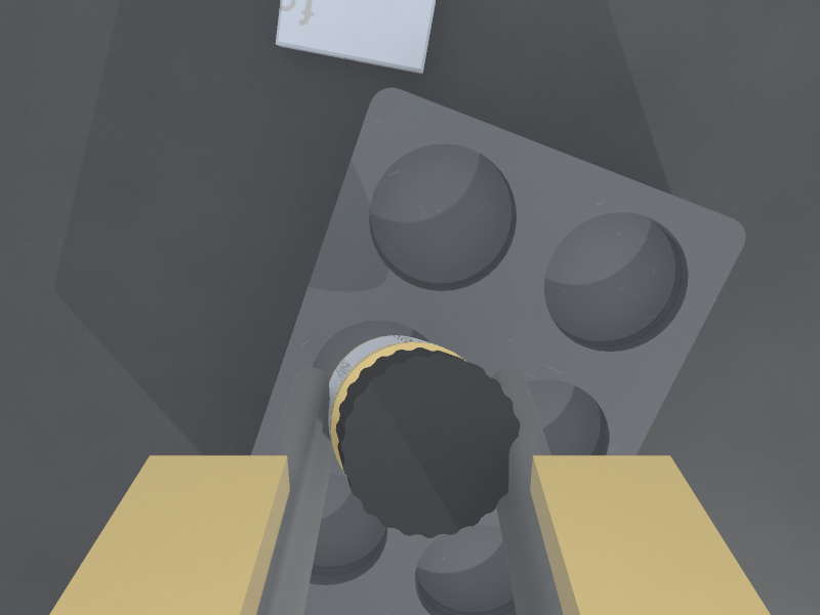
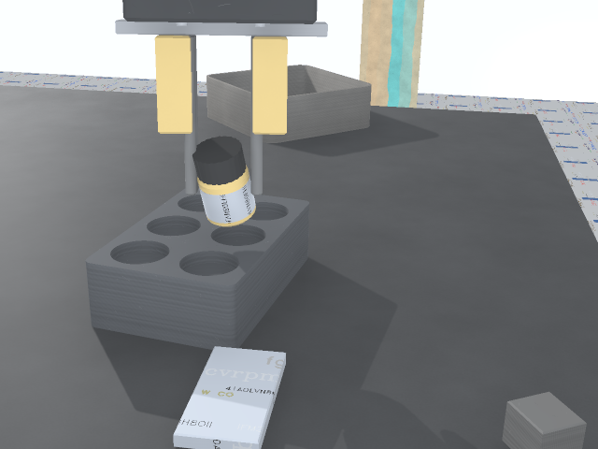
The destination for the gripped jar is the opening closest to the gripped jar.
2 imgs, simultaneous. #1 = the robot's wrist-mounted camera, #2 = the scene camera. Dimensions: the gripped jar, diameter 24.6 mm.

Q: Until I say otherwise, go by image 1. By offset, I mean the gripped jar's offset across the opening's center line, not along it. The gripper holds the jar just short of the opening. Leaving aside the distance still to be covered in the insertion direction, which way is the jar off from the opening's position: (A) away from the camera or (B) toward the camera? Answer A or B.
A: B

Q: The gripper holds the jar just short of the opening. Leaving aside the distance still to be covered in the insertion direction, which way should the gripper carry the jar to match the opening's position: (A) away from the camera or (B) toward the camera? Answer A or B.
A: A

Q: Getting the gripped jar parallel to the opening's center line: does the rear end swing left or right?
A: left

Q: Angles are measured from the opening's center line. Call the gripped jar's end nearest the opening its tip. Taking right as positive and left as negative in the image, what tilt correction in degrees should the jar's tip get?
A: 8°

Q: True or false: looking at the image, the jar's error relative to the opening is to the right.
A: True

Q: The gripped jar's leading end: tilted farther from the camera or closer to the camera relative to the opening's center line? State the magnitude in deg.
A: farther, 16°

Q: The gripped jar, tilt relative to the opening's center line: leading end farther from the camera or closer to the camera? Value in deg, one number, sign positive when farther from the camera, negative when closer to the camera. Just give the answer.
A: +16

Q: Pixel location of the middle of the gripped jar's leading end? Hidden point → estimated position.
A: (392,401)

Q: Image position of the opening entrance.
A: (378,385)

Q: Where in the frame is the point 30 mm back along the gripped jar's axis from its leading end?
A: (422,434)

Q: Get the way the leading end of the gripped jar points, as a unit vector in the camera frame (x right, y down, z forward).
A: [-0.16, -0.01, 0.99]

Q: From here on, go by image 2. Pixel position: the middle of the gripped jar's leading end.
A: (231,213)

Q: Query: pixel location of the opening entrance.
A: (238,234)

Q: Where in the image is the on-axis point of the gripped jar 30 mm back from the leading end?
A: (220,163)

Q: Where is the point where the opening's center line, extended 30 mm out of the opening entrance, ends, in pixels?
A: (237,177)

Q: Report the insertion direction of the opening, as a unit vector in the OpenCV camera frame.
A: [-0.02, 0.93, 0.37]

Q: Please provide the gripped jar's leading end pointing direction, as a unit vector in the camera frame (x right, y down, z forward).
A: [0.13, 0.79, 0.60]

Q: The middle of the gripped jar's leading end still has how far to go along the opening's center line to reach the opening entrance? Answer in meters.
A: 0.0119 m

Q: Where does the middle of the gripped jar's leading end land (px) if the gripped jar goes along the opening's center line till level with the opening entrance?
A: (232,236)

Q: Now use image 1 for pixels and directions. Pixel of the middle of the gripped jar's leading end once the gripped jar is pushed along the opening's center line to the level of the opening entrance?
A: (394,377)

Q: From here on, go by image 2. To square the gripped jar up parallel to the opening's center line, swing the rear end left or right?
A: right

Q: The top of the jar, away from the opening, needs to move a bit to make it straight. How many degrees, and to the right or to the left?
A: 10° to the right
